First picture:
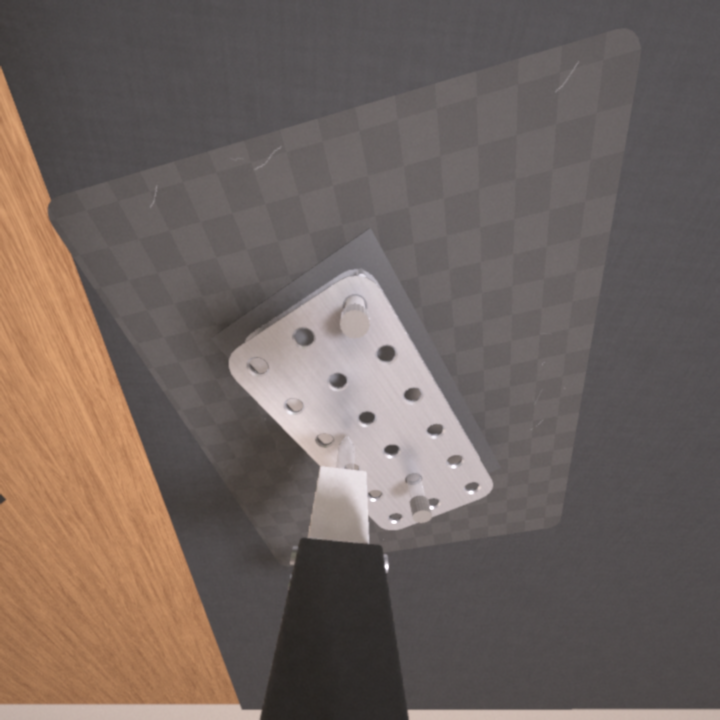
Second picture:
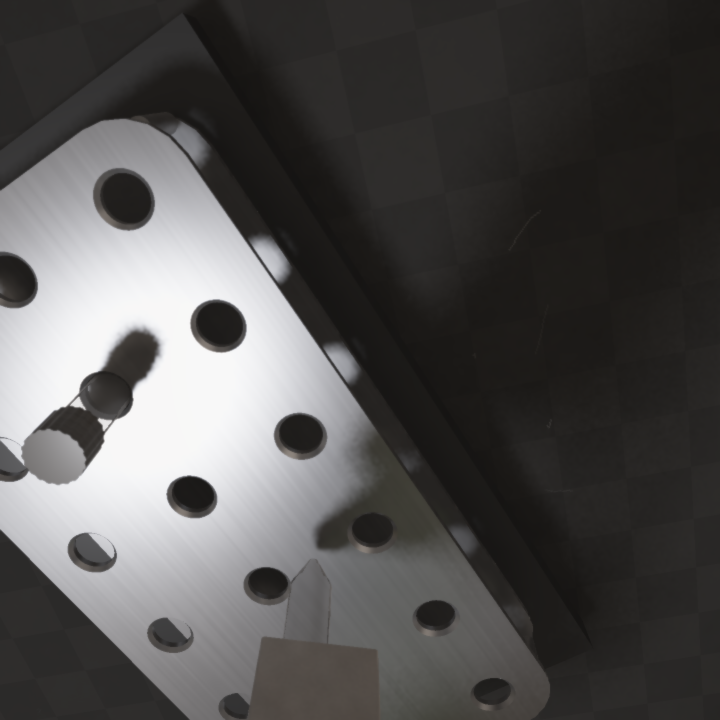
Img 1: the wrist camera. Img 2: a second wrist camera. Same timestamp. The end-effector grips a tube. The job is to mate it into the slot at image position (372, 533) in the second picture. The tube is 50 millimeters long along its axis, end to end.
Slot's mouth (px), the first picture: (324, 440)
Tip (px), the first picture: (346, 437)
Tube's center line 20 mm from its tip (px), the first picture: (345, 462)
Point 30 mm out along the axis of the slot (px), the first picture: (319, 479)
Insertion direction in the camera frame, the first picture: [-0.02, -0.45, 0.90]
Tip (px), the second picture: (313, 562)
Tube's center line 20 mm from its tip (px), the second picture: (307, 623)
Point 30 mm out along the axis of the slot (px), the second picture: (372, 620)
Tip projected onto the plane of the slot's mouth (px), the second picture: (314, 551)
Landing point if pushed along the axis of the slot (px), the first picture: (347, 433)

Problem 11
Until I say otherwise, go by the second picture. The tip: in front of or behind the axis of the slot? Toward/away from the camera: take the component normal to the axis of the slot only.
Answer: Behind

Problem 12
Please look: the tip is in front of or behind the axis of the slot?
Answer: Behind

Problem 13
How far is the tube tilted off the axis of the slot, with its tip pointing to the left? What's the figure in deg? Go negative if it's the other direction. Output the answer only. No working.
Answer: 1

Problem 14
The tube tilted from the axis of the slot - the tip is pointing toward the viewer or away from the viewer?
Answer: Toward

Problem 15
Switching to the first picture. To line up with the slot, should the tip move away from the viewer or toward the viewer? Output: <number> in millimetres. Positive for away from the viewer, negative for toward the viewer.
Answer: 7.5
